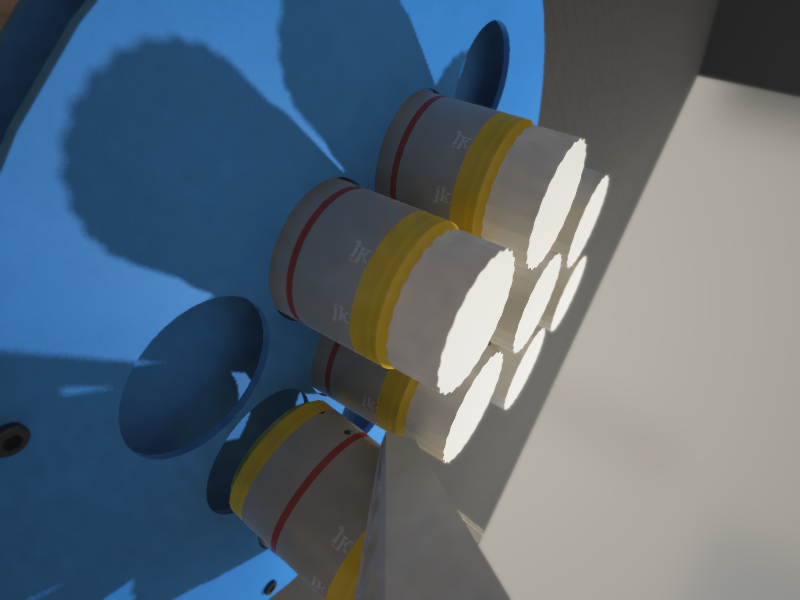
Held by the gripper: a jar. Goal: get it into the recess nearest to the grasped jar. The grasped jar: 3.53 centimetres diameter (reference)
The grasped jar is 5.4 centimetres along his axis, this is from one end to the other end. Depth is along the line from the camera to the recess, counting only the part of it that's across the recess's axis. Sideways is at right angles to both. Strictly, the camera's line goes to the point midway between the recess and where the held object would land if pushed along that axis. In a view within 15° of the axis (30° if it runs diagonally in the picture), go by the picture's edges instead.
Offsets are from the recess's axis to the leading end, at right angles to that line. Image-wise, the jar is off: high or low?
High
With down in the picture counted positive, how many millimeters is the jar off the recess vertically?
-2.0 mm
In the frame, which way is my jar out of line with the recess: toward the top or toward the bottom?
top
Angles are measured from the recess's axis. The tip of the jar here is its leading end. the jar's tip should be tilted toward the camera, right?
no
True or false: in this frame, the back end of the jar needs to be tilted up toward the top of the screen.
True
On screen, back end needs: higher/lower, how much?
Higher, 5.3°
